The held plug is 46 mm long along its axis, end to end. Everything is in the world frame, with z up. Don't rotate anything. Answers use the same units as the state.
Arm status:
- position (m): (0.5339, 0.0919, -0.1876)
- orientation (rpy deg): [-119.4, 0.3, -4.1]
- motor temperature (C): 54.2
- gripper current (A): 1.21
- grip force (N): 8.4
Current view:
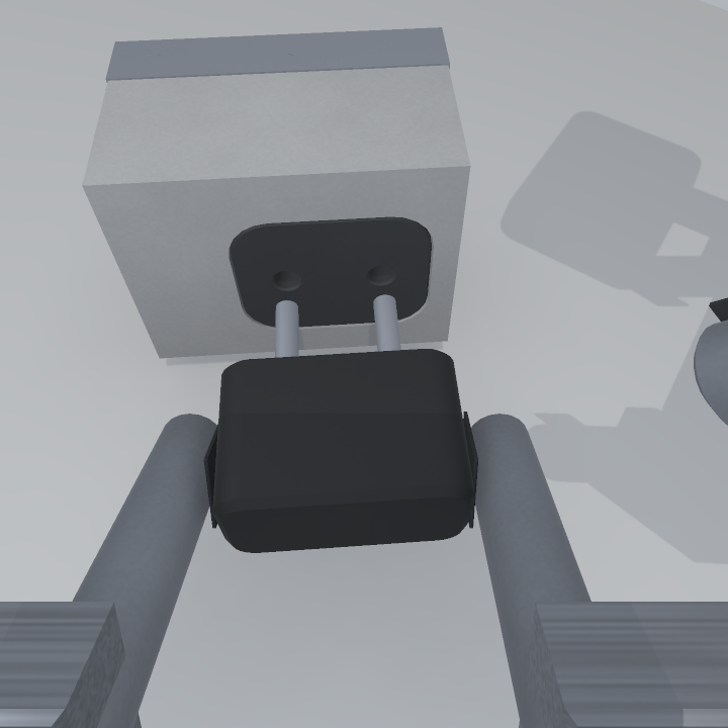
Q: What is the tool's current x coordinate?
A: 0.5339
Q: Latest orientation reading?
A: [-119.4, 0.3, -4.1]
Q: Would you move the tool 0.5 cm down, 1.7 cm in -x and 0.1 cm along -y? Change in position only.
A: (-0.0170, -0.0010, -0.0050)
